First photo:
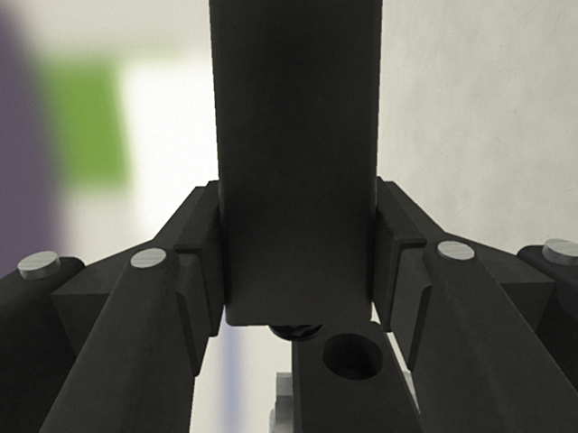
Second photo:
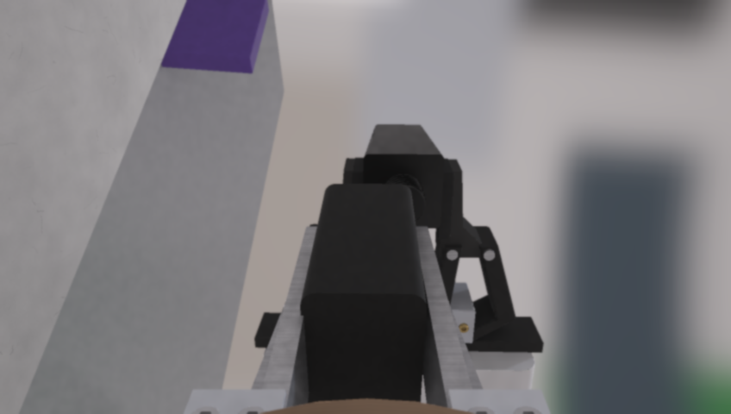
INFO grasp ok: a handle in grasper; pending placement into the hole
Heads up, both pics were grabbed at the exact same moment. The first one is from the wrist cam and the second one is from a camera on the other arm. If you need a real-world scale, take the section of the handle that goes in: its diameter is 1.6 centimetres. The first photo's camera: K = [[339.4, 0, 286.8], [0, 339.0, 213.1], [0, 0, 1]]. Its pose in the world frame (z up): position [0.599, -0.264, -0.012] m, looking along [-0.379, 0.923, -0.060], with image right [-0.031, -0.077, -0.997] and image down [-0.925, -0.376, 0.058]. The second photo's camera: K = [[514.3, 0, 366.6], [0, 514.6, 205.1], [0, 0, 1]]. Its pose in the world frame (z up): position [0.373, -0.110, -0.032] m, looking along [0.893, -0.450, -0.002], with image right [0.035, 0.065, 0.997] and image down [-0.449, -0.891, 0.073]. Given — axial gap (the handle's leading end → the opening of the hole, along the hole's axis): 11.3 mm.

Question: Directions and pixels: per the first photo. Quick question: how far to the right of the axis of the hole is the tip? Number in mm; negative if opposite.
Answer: -14.9
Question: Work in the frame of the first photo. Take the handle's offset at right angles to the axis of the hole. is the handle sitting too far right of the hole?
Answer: no
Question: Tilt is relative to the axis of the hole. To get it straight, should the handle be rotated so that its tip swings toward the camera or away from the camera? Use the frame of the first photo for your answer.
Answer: Toward the camera
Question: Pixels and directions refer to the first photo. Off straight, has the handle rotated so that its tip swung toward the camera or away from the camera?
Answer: Away from the camera
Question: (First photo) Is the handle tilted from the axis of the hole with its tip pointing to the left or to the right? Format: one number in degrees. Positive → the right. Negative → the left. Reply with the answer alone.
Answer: 0
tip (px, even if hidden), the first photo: (296, 320)
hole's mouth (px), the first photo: (352, 354)
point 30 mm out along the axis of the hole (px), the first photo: (359, 257)
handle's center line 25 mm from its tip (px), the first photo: (295, 237)
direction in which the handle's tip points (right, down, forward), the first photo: [0.02, 0.89, 0.45]
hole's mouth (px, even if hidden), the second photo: (362, 222)
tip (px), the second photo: (404, 205)
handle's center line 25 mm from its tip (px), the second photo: (401, 182)
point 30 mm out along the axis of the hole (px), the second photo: (364, 185)
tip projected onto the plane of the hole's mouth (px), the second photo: (405, 220)
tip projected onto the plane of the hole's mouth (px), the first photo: (297, 353)
